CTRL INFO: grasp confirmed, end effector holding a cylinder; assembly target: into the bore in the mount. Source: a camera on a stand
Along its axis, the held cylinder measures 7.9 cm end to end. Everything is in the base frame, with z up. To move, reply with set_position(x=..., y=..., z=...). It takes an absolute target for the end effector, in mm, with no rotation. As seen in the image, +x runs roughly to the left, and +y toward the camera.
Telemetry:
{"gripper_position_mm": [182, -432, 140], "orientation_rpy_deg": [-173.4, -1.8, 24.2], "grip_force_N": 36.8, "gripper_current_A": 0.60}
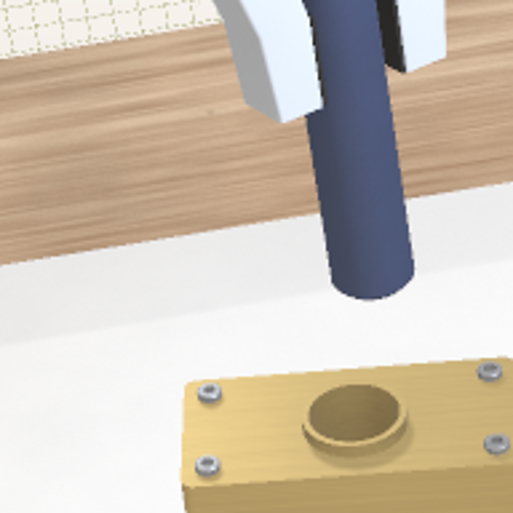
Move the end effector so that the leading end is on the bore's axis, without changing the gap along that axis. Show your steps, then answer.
Now at [182, -432, 140]
Move by [8, 7, 0]
x: 182 + 8 = 190
y: -432 + 7 = -425
z: 140 + 0 = 140
Answer: set_position(x=190, y=-425, z=140)
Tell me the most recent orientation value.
[-173.4, -1.8, 24.2]
